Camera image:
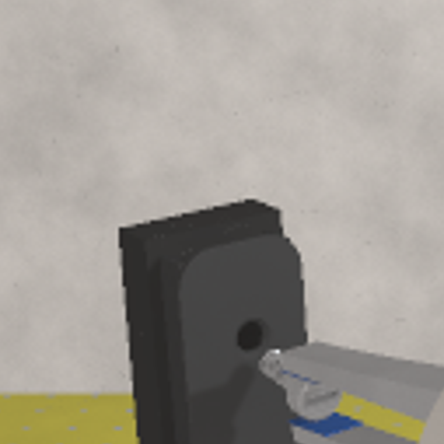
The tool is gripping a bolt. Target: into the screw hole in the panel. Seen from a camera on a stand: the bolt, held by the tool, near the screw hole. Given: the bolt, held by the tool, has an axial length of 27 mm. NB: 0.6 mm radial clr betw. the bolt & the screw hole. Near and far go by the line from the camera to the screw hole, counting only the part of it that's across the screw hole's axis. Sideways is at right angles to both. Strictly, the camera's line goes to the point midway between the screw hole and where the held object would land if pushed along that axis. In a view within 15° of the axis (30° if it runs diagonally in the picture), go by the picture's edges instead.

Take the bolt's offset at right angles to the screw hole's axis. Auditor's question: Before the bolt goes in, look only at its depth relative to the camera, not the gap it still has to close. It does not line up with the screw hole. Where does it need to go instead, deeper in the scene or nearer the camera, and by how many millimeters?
Nearer the camera, 4 mm
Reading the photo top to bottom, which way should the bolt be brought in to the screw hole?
Toward the top
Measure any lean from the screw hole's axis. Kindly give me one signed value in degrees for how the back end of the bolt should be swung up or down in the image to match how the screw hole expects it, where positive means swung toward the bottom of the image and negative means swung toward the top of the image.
-6°
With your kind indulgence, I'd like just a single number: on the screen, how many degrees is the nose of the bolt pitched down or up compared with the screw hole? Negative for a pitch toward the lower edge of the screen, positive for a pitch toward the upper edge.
+6°
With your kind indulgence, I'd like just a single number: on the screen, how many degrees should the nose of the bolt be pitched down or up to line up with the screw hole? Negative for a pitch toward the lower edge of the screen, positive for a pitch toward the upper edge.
-6°
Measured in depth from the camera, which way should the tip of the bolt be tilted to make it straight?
Away from the camera
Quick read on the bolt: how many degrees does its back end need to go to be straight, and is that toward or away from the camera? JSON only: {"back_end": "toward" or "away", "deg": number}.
{"back_end": "toward", "deg": 6}
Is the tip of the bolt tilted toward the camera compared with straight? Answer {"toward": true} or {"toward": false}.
{"toward": true}
